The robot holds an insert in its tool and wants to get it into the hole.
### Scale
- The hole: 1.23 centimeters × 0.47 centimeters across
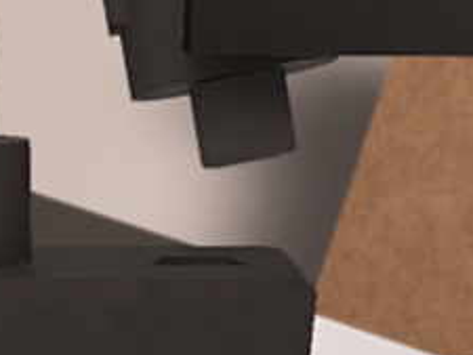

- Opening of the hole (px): (196, 260)
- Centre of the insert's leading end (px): (246, 161)
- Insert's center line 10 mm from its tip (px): (232, 73)
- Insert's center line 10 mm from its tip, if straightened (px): (253, 70)
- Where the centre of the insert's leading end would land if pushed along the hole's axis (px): (239, 264)
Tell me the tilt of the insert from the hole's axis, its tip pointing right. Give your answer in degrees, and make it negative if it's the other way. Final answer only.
13
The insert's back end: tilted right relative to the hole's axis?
No
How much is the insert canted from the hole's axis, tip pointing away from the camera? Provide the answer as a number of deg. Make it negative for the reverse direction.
-15
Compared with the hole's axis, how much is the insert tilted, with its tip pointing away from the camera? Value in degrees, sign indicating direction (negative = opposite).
-15
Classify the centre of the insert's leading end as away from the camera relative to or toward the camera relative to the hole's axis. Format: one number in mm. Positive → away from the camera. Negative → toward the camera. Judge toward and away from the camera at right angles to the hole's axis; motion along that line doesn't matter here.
-0.8
